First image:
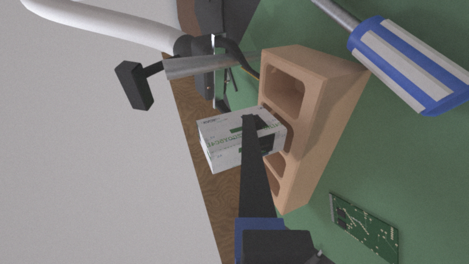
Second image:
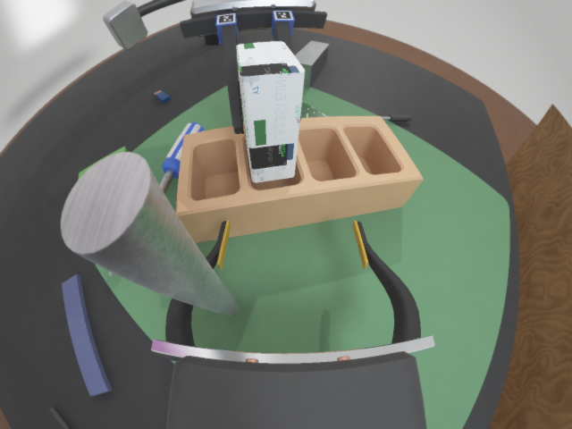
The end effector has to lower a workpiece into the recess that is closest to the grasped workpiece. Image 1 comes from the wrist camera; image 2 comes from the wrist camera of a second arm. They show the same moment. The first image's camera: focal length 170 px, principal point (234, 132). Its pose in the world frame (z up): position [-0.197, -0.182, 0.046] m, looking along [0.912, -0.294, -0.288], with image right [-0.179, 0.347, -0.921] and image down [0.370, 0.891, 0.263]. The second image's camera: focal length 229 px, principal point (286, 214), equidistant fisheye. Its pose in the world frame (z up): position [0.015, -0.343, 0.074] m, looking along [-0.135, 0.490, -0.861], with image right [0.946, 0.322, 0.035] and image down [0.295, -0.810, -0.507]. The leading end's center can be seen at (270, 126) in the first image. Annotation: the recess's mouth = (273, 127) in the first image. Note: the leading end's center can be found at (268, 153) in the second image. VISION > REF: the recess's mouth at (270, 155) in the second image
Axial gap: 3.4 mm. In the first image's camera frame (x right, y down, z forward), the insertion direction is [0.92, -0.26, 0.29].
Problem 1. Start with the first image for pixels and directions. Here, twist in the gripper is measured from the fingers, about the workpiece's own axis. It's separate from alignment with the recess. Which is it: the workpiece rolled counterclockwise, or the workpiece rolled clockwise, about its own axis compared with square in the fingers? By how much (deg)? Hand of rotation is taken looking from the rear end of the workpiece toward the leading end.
counterclockwise, 2°

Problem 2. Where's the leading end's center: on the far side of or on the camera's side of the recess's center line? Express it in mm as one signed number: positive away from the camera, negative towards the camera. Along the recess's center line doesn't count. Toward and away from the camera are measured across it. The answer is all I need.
-1.0

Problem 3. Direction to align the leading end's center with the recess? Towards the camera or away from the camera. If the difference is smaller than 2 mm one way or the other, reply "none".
none
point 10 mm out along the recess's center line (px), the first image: (265, 129)
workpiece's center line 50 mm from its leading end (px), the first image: (229, 138)
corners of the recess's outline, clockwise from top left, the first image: (261, 101), (293, 129), (286, 156), (259, 125)
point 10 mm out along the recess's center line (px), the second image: (270, 146)
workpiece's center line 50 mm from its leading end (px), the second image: (266, 95)
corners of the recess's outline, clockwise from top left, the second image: (243, 134), (285, 129), (303, 182), (251, 189)
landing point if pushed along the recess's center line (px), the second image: (268, 156)
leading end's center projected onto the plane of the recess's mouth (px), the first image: (273, 125)

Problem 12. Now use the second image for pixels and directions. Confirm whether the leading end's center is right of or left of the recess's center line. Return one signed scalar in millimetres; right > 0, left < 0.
-2.1

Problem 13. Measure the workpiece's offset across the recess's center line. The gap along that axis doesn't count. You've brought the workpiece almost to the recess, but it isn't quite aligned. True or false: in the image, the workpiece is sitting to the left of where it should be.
True
